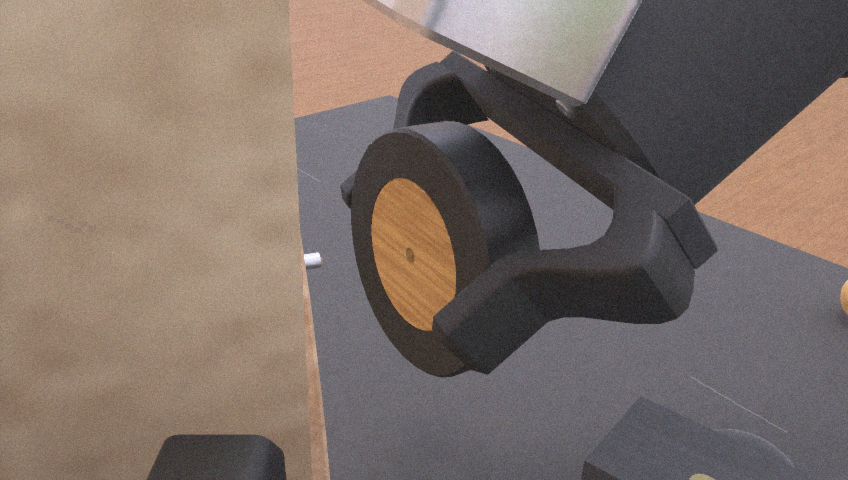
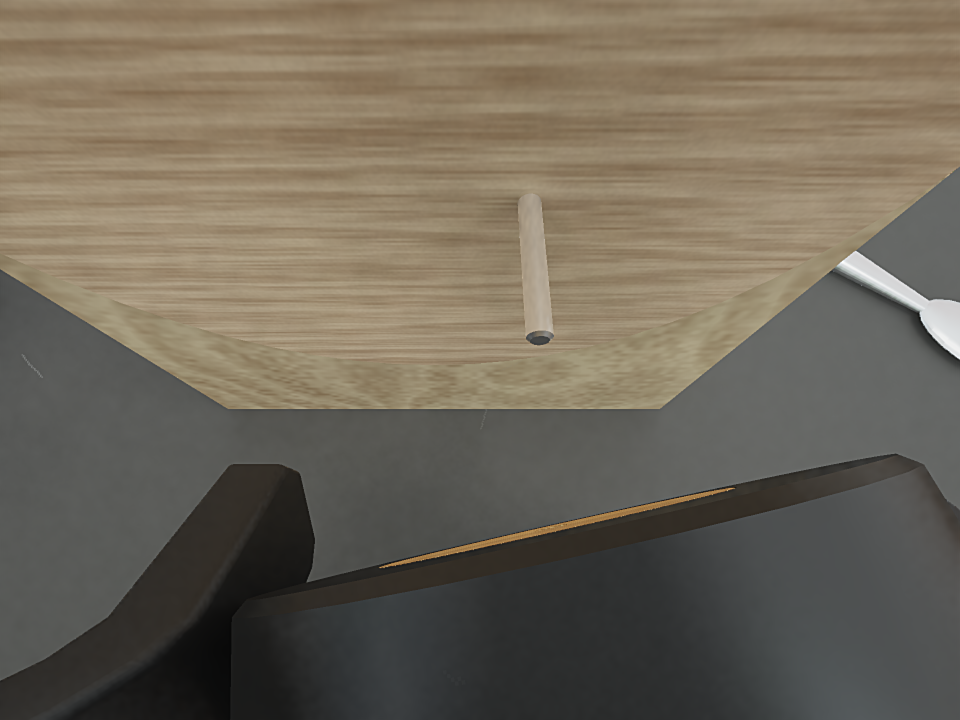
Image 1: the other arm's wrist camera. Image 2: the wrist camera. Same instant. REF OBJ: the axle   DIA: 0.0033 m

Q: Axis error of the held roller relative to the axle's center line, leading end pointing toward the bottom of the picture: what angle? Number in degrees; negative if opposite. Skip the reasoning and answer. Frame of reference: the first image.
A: 4
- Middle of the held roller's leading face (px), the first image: (410, 255)
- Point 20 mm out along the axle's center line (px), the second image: (554, 519)
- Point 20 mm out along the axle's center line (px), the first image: (408, 245)
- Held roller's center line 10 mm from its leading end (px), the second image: (579, 638)
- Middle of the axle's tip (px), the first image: (321, 259)

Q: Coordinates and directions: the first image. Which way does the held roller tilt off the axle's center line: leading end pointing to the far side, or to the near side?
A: Near side
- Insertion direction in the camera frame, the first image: [-0.93, 0.15, -0.33]
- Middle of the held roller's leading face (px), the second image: (550, 527)
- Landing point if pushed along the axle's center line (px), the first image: (321, 270)

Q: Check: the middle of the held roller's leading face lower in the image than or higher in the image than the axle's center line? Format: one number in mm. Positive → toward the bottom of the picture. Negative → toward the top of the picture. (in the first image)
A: 2

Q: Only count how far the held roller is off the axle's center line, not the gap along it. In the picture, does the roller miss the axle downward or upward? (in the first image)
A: It misses downward in the picture.
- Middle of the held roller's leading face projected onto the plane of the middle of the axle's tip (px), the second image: (537, 350)
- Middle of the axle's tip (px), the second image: (540, 340)

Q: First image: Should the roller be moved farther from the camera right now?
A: No

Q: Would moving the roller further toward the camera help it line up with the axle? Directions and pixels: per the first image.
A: Yes
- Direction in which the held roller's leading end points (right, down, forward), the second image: [-0.20, -0.90, 0.38]

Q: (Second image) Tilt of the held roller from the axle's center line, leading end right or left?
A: Left

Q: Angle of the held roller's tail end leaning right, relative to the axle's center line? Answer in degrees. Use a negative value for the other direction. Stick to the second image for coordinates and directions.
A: 11
